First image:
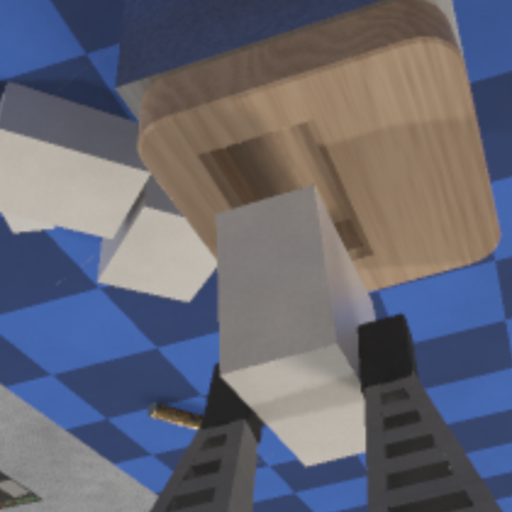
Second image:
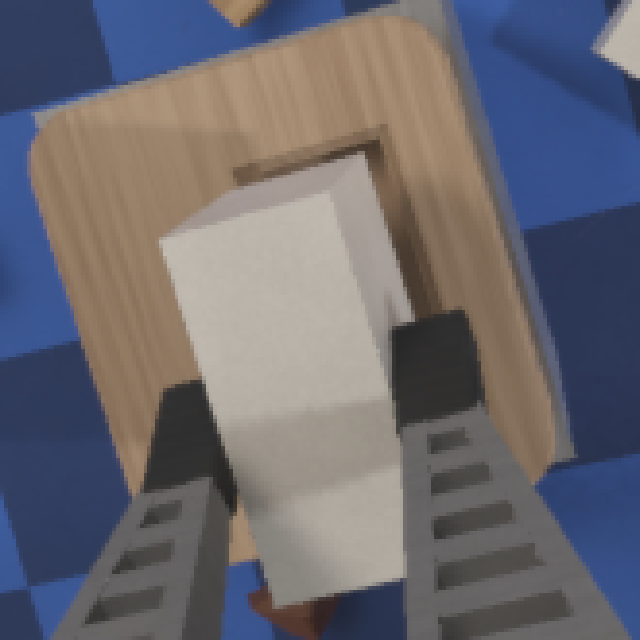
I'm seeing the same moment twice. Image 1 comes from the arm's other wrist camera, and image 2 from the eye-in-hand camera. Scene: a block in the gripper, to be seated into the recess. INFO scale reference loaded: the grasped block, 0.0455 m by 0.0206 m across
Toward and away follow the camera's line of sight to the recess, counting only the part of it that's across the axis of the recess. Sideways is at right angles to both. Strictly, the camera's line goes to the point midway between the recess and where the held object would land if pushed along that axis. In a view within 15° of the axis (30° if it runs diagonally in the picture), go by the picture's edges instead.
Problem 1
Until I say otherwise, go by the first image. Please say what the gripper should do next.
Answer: It's lined up and straight, so guide it straight in.
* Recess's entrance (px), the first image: x=294, y=209
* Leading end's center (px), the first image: x=301, y=261
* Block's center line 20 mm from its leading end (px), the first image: x=310, y=340
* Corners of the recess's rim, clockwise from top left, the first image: x=209, y=158, x=307, y=128, x=364, y=252, x=284, y=275
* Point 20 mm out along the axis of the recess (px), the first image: x=302, y=280
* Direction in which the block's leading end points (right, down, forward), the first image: [-0.13, -0.74, 0.66]
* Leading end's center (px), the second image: x=341, y=321
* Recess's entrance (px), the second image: x=355, y=300
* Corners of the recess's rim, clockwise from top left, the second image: x=246, y=177, x=378, y=139, x=464, y=422, x=332, y=456
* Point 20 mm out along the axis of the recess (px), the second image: x=338, y=334
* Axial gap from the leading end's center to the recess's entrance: 15 mm
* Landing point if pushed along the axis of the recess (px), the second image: x=353, y=297
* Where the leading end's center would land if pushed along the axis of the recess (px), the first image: x=295, y=211
